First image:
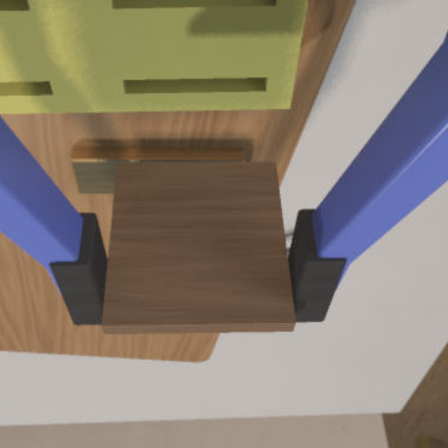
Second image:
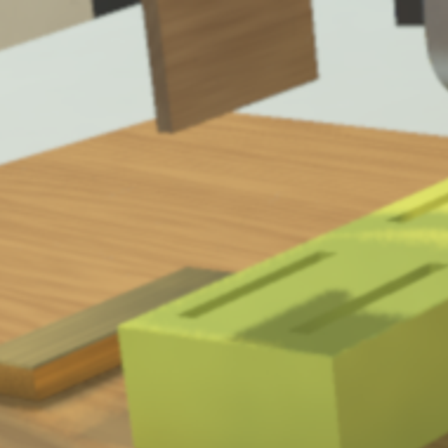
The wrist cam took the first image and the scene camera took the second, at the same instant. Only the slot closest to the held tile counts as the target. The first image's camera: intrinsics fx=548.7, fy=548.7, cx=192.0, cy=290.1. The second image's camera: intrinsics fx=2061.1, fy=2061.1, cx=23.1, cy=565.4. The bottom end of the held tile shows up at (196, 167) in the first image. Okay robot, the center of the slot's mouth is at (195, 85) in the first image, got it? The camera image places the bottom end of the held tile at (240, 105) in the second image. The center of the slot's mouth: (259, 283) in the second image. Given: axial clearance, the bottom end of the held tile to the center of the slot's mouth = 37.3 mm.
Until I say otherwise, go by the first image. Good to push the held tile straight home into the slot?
Yes. It's lined up and straight, so guide it straight in.
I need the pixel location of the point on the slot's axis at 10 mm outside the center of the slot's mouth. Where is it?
(195, 106)
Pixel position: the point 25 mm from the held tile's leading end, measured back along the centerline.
(197, 235)
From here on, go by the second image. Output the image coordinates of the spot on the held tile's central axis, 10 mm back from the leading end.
(235, 55)
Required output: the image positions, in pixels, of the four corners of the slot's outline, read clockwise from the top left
(174, 315), (318, 251), (338, 253), (194, 318)
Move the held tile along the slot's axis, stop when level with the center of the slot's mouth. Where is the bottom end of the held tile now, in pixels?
(259, 283)
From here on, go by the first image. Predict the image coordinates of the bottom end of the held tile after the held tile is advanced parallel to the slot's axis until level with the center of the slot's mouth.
(195, 85)
